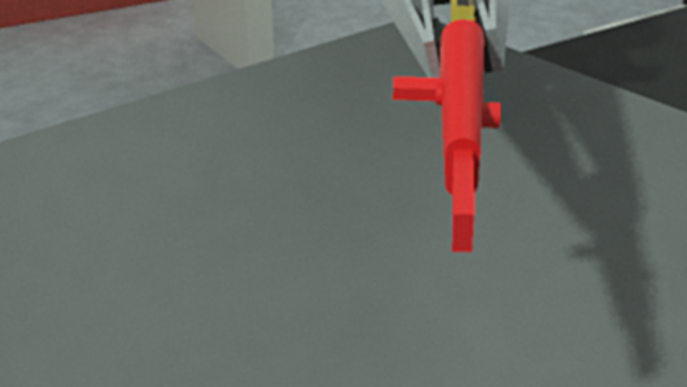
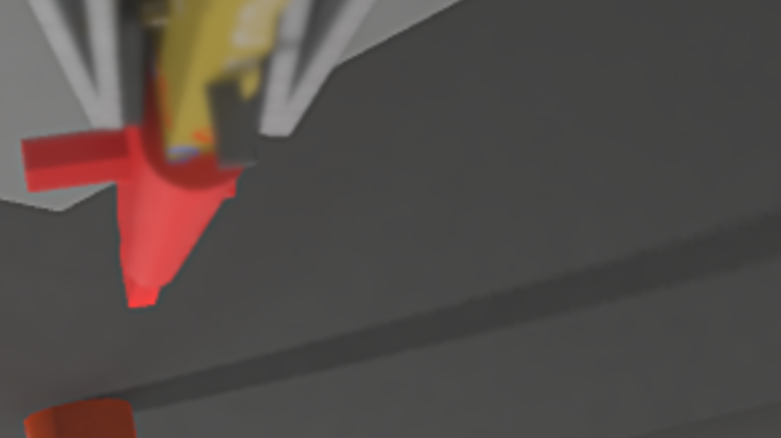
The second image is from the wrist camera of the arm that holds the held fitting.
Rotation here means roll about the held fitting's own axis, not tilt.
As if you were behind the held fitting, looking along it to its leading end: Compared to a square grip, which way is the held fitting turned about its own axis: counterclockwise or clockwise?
counterclockwise
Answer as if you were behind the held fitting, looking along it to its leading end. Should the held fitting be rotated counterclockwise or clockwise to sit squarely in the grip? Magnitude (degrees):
clockwise, 13°
